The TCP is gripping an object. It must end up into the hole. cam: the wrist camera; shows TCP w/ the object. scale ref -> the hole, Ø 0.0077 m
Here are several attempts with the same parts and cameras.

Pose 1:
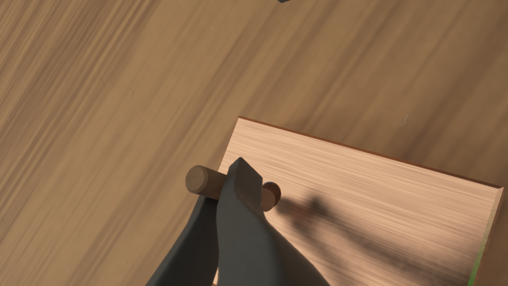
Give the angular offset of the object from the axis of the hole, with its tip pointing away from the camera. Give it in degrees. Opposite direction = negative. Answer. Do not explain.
0

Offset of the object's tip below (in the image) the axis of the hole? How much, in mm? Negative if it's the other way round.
2.0

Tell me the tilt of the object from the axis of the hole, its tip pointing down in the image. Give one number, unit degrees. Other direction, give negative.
0
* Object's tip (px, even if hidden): x=266, y=201
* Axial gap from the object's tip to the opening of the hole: 5.0 mm

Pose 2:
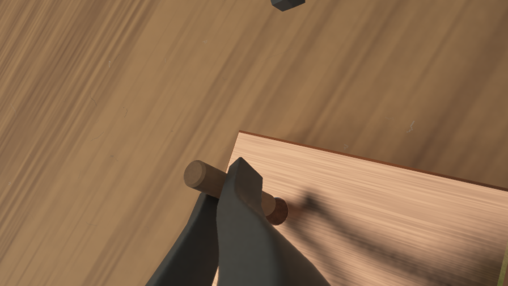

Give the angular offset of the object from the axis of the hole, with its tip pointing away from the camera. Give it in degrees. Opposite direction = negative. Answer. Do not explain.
-3

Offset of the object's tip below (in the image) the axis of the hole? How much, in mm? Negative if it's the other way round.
-0.9

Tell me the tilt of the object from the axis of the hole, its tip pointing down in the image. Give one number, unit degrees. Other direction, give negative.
4
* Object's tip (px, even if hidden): x=266, y=205
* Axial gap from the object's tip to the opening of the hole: 3.1 mm

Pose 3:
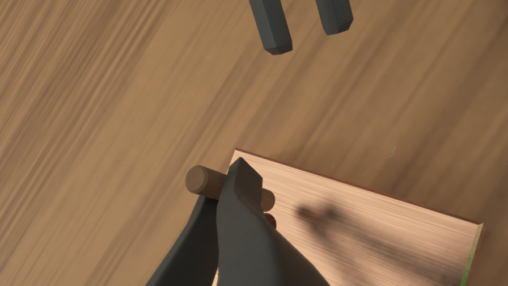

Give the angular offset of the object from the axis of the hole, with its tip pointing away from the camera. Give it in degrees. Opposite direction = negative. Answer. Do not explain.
0

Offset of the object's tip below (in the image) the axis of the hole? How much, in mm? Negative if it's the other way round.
-7.1

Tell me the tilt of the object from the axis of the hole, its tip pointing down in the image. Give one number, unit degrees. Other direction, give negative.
0
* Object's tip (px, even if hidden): x=266, y=201
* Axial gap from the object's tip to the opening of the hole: 12.3 mm
